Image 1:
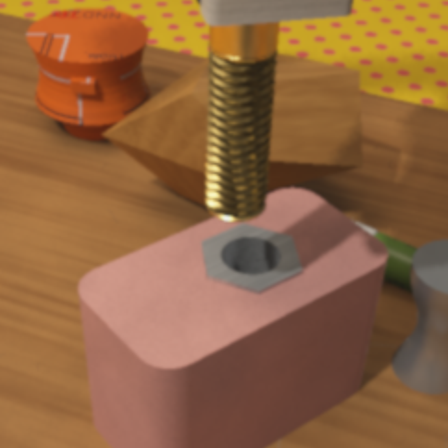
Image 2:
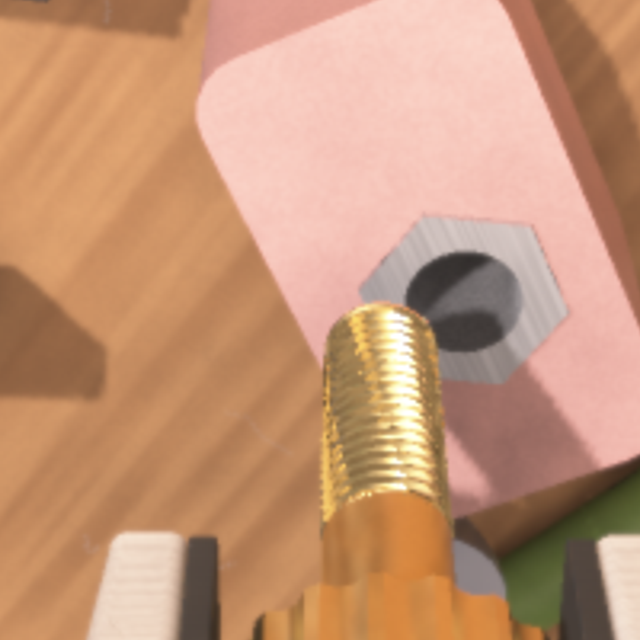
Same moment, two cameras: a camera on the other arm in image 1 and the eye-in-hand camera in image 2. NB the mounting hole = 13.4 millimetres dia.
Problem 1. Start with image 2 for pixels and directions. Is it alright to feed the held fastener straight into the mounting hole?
No. Shift the held fastener 9.3 mm right and 7.8 mm away from the camera. Then slide it straight in.
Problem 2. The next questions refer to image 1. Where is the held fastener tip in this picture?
(235, 205)
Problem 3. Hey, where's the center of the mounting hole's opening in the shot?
(250, 255)
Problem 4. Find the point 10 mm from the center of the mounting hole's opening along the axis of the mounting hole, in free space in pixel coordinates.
(253, 218)
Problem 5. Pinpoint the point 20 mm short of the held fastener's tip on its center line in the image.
(240, 112)
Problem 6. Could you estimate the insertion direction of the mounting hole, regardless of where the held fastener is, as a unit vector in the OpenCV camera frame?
[-0.03, 0.70, 0.72]
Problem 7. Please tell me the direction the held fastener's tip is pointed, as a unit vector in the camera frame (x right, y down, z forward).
[-0.03, 0.69, 0.72]
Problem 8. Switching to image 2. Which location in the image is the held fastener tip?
(380, 349)
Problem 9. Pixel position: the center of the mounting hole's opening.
(463, 302)
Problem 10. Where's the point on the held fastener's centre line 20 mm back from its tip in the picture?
(384, 461)
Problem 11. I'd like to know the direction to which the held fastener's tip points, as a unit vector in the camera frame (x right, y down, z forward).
[0.02, -0.51, 0.86]
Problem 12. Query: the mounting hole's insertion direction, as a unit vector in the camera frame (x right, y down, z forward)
[0.01, -0.51, 0.86]
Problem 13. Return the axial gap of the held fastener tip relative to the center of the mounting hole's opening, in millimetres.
21.1
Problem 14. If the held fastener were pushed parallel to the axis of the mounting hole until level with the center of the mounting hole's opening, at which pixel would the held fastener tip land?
(376, 249)
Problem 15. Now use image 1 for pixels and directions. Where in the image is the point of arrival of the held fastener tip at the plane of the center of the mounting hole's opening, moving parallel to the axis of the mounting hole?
(231, 288)
